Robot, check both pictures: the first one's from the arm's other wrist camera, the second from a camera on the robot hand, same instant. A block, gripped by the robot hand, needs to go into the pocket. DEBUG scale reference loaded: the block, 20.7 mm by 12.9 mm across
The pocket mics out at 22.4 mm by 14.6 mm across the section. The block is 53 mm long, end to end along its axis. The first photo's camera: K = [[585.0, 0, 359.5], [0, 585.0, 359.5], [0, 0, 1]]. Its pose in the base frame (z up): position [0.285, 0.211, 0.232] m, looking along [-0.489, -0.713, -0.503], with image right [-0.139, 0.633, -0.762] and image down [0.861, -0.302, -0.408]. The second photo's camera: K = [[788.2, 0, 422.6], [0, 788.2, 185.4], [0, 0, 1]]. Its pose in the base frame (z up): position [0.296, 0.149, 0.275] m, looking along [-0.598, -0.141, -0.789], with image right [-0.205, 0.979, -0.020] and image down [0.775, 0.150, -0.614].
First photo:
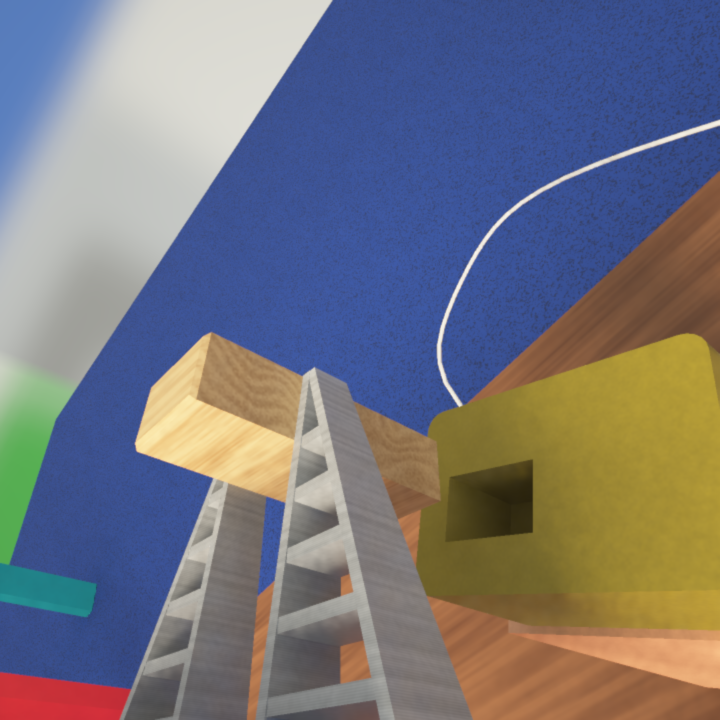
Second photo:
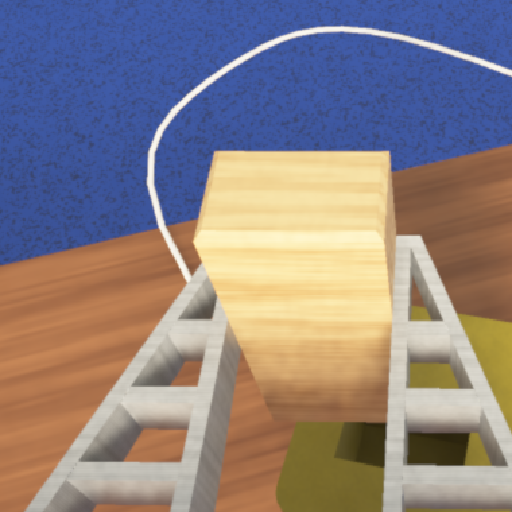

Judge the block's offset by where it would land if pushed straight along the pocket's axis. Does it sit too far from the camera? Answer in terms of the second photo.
Yes.
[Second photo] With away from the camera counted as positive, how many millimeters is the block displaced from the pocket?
4.3 mm
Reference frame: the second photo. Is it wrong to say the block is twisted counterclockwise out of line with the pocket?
No
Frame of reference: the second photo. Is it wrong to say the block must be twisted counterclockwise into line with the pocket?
Yes
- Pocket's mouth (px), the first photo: [487, 502]
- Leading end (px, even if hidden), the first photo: [405, 488]
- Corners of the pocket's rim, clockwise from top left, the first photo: [449, 477], [532, 459], [533, 532], [445, 542]
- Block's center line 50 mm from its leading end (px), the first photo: [185, 398]
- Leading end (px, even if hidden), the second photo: [342, 385]
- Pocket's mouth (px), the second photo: [406, 429]
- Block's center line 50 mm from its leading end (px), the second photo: [298, 206]
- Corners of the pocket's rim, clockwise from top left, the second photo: [355, 380], [475, 403], [461, 483], [333, 457]
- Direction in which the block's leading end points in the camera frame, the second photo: [0.02, 0.61, 0.79]
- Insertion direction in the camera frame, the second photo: [0.02, 0.61, 0.79]
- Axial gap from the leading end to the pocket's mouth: 13.7 mm
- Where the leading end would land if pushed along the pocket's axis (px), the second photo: [349, 417]
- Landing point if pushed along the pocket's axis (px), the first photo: [450, 507]
